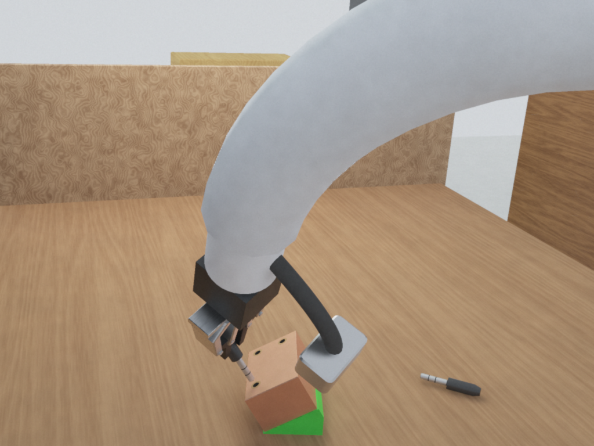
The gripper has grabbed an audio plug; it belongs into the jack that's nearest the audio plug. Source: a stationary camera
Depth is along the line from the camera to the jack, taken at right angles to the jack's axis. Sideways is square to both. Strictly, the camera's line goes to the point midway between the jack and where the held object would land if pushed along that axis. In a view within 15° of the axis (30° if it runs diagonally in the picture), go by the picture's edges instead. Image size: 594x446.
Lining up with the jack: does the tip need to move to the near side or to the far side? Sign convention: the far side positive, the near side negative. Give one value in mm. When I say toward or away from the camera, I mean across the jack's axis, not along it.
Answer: -1.2
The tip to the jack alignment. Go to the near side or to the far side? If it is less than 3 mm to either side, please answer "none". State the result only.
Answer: none
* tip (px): [252, 380]
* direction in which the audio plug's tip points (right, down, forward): [0.45, 0.80, 0.39]
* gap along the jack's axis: 5.9 mm
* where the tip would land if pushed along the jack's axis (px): [255, 384]
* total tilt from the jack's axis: 4 deg
